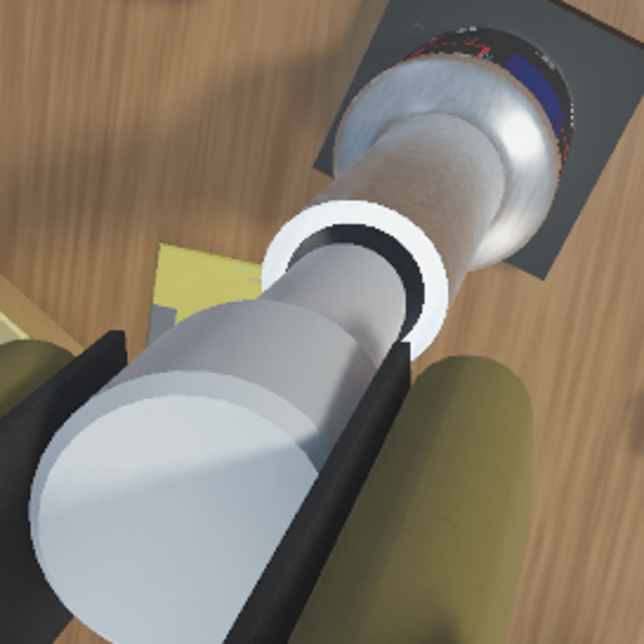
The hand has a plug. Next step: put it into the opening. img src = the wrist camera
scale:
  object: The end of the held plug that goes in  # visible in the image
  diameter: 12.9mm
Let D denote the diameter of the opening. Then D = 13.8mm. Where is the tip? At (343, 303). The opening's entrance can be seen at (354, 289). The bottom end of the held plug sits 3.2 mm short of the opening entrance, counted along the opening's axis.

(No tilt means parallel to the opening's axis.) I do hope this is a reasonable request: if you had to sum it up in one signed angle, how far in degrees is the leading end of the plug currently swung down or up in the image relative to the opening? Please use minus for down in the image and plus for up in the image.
-4°
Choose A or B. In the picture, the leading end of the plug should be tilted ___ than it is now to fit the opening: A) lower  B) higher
B
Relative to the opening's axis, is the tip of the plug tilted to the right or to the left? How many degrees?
4 degrees left
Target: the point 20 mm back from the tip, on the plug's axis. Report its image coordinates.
(281, 394)
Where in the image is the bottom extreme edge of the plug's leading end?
(346, 361)
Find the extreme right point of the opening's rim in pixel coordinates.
(425, 289)
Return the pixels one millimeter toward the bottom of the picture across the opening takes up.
9.6
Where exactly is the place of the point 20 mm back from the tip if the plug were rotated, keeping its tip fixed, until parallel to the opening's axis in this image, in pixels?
(262, 413)
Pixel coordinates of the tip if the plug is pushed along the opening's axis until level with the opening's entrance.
(353, 289)
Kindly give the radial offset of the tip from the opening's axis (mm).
0.1
